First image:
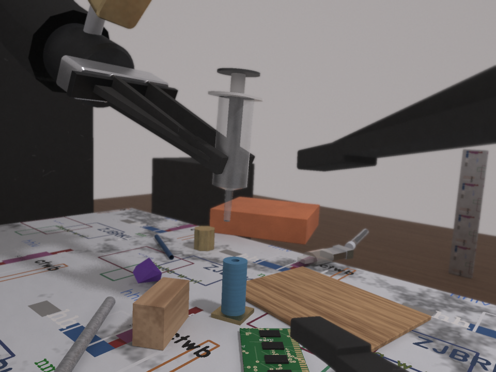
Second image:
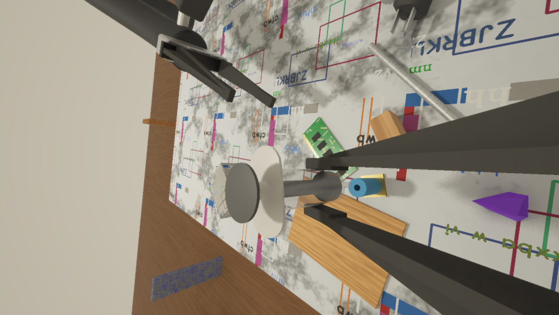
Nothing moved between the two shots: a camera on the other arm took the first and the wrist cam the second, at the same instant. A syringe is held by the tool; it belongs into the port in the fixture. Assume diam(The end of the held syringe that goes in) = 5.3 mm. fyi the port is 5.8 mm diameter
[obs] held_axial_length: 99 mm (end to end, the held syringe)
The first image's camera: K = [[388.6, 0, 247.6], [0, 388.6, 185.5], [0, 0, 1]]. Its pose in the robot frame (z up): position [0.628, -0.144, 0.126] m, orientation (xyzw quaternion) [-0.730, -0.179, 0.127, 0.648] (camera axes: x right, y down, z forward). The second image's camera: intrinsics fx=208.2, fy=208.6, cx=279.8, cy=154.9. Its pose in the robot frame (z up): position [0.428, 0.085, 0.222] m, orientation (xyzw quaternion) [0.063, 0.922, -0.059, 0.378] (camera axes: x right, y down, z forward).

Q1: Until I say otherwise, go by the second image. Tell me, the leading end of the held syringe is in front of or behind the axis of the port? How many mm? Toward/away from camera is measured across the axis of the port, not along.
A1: 6.1 mm in front
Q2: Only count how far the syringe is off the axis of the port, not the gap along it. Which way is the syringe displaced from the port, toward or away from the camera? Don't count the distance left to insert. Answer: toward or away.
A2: toward
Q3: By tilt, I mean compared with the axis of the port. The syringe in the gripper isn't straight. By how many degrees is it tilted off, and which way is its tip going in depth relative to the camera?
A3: 3°, tip toward the camera
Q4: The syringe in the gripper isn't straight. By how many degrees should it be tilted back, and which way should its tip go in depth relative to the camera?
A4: 3°, tip away from the camera
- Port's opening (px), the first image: [235, 260]
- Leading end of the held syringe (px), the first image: [226, 220]
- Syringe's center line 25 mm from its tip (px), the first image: [229, 184]
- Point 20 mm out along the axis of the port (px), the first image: [236, 232]
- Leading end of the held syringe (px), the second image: [348, 184]
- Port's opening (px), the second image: [357, 187]
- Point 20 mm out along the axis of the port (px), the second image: [346, 188]
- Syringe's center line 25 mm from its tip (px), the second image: [329, 185]
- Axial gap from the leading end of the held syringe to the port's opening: 27.7 mm
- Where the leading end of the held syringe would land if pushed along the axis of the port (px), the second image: [363, 183]
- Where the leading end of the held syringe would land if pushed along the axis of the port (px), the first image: [225, 260]
